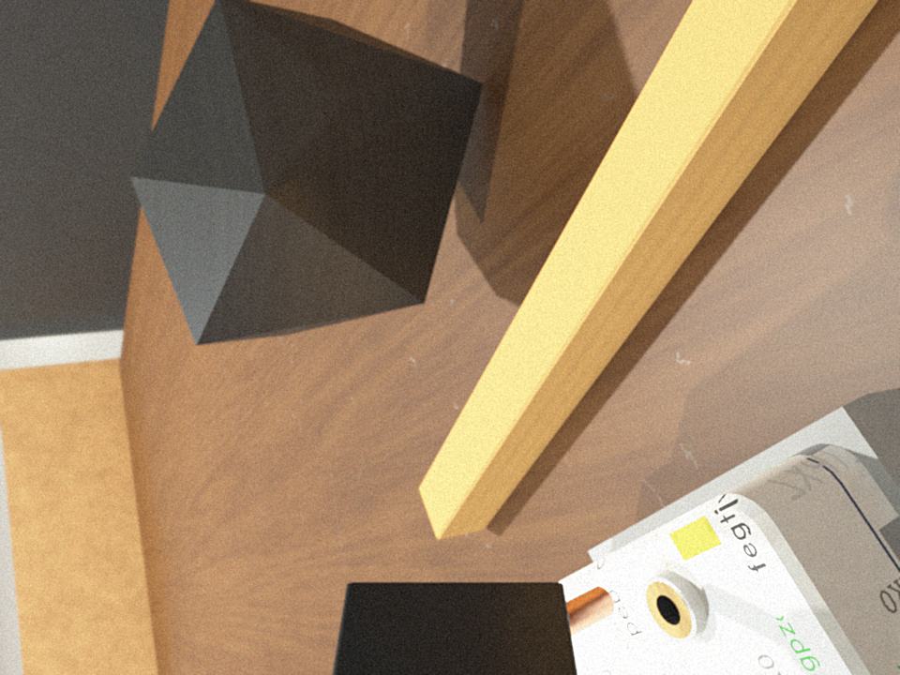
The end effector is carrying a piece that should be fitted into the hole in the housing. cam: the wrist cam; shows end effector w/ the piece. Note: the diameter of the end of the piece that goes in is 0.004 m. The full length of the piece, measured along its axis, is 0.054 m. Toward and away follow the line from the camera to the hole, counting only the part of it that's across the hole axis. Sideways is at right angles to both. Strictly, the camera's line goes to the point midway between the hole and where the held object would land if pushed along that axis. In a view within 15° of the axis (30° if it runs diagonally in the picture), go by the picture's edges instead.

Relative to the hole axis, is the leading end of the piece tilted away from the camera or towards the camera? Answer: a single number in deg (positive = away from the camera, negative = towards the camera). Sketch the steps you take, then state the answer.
Leading end at x=606, y=599
10 mm back along its center line: x=549, y=629
If it were straight, that would be at x=548, y=632
The difference has a component of 1.9 px towards the camera
At about 3.81 px/mm, that's 1.9 / 3.81 = 0.5 mm
Its back end leans asin(0.5 / 10) = 3° that way, so its leading end points away from the camera
=> 3

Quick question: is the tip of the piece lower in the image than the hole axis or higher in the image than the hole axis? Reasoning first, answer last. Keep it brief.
Leading end at x=606, y=599, hole at x=668, y=609
Gap along the axis ≈ 8.1 mm
Pushed straight in, it lands at x=650, y=574
Its miss has a component of 40.2 px up in the image
Scale that way ≈ 7.91 px/mm
Offset = 40.2 / 7.91 = 5.1 mm
=> higher

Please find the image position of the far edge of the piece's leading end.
x=601, y=602

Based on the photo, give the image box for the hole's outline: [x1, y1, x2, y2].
[656, 594, 680, 625]

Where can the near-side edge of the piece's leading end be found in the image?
x=612, y=595

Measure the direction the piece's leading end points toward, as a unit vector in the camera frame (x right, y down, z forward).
[0.82, -0.20, 0.53]

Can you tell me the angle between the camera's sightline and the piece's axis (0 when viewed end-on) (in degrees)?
54 degrees
